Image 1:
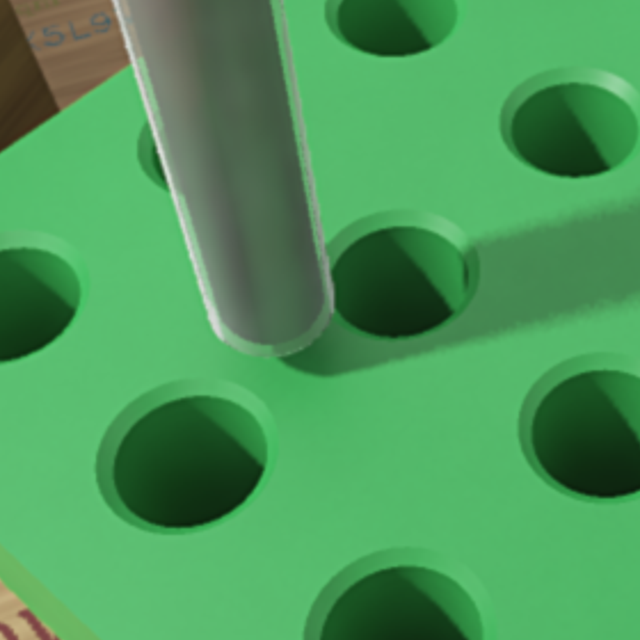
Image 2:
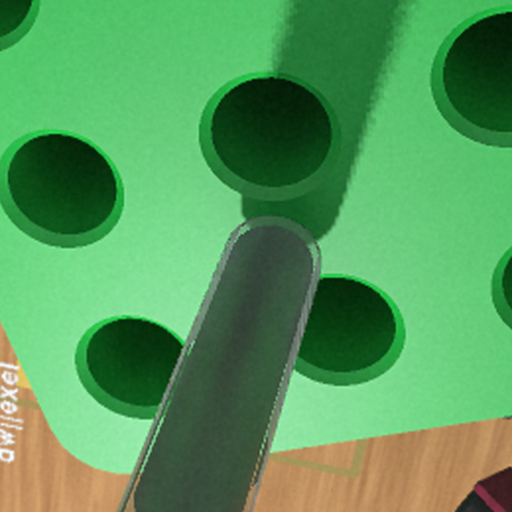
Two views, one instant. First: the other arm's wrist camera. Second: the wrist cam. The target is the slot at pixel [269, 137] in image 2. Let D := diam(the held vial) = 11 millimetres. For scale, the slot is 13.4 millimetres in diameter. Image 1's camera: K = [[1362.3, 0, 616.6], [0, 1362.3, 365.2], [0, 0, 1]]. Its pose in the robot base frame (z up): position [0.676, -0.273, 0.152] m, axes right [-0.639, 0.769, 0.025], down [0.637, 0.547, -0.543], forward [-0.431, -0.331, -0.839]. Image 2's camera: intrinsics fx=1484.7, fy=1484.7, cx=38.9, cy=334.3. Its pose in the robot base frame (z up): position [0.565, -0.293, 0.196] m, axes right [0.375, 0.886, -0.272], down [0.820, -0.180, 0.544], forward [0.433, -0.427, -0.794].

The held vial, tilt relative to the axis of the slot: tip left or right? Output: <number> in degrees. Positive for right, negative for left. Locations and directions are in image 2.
+1

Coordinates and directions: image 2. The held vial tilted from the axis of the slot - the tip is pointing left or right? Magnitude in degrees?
Right, 1 degree

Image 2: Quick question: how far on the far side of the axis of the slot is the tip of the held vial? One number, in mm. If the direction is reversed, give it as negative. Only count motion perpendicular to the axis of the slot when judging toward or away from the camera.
+11.8

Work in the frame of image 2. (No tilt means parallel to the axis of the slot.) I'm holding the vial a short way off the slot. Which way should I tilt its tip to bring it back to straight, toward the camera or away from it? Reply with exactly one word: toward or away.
toward

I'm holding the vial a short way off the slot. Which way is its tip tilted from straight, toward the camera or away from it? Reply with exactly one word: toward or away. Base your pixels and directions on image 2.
away

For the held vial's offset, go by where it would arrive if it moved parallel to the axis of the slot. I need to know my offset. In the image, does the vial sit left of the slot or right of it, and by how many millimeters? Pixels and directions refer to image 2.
Right of it, 4.4 mm

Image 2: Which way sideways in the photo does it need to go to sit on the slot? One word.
left
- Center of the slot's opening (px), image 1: (397, 273)
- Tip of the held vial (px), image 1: (273, 312)
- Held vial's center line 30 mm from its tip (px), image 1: (214, 59)
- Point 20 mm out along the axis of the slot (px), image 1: (371, 128)
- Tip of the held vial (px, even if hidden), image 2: (273, 255)
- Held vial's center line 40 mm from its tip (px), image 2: (204, 457)
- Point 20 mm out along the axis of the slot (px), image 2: (239, 226)
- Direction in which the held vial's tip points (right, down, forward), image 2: [0.29, -0.50, 0.82]
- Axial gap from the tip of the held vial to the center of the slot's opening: 4.2 mm
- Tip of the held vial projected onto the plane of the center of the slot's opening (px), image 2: (279, 237)
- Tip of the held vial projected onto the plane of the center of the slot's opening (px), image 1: (282, 338)
